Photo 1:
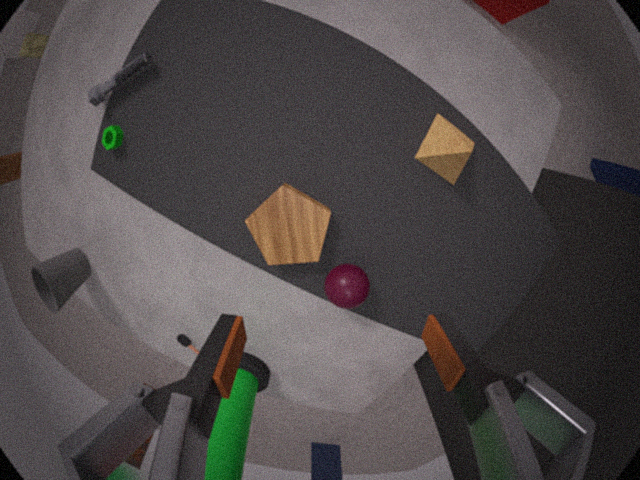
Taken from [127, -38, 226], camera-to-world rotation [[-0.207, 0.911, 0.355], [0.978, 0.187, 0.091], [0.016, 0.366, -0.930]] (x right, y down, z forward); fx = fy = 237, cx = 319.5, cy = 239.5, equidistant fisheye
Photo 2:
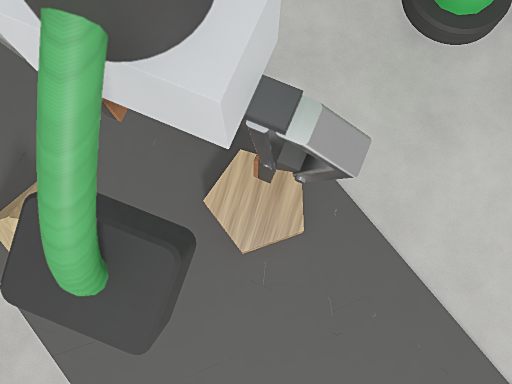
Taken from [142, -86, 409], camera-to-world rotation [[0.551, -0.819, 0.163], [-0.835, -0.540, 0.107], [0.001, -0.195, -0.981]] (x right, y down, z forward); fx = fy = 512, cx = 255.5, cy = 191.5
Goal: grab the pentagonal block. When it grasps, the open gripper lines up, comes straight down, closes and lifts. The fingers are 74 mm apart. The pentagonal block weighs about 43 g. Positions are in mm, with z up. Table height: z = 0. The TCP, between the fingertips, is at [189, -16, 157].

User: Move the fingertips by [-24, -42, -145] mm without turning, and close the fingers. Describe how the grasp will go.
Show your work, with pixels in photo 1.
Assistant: Open fingertips: [246, 188] and [326, 189]
Their height above the table: 12 mm
Way in: clear.
The fingers overlap it by 5 mm from their tips.
They meet a corner or a slope.
That's too steep for friction to hold.
Answer: It slips out as the fingers close.

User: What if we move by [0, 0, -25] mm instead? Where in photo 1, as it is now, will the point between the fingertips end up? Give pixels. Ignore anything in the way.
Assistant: [334, 295]

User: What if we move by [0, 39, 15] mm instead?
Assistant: [434, 361]
